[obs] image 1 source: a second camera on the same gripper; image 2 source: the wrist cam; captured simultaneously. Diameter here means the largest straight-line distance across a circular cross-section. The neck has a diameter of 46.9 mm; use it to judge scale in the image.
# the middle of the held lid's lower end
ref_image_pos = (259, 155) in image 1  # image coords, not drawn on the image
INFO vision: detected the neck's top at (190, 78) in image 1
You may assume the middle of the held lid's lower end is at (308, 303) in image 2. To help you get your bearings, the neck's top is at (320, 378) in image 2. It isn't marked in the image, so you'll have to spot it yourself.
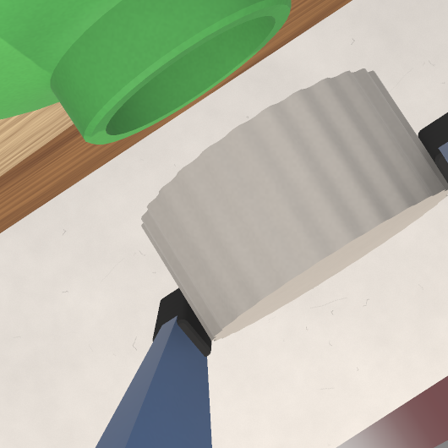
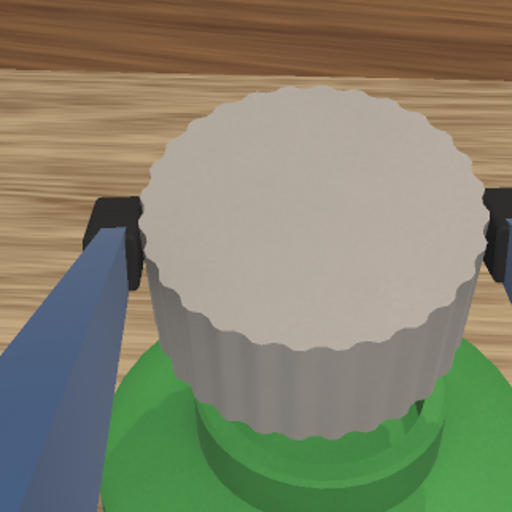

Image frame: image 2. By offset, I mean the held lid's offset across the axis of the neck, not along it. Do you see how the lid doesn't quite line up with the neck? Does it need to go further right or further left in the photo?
It needs to go further right.

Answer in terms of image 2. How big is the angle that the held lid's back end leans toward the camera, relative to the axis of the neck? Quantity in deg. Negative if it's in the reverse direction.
8.8
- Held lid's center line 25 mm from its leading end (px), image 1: (329, 265)
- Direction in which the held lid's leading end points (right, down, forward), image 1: [-0.53, -0.84, 0.10]
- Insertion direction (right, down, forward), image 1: [-0.55, -0.84, -0.05]
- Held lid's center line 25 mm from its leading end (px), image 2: (311, 206)
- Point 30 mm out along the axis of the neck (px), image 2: (328, 259)
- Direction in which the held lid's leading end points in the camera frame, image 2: [0.05, 0.59, 0.81]
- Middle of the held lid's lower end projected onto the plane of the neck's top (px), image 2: (304, 377)
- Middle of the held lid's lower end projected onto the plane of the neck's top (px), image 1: (203, 69)
